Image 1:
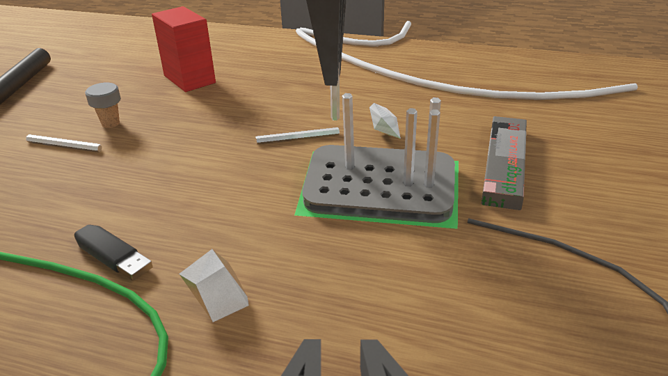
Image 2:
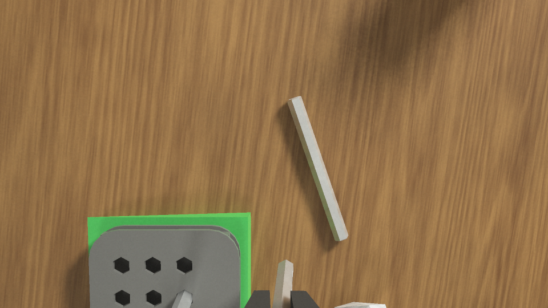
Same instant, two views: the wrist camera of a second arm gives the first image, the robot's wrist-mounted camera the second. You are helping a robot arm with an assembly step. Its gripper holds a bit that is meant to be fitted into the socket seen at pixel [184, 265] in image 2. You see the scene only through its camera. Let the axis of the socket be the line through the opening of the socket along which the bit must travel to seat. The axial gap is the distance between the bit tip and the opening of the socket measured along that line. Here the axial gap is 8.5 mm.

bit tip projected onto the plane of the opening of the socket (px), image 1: (335, 129)
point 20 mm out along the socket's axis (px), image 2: (174, 286)
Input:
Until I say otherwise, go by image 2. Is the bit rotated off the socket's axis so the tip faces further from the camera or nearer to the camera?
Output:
nearer
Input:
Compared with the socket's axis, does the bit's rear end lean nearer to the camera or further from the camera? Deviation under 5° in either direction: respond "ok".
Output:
ok
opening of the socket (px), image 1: (330, 165)
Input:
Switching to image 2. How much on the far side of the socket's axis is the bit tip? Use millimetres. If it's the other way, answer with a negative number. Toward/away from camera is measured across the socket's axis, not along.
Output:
-8
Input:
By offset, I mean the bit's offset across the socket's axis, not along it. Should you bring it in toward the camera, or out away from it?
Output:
Out away from it
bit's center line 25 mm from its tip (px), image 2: (282, 299)
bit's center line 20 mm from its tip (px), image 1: (334, 91)
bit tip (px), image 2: (285, 267)
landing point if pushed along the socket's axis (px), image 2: (284, 259)
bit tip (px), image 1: (335, 118)
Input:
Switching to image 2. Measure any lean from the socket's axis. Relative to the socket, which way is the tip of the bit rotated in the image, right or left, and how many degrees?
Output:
Right, 4 degrees
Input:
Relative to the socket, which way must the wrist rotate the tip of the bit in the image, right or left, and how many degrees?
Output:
Left, 4 degrees
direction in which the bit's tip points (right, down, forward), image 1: [0.01, 0.68, 0.74]
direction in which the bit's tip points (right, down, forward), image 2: [0.06, -0.15, 0.99]
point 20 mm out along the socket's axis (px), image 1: (328, 137)
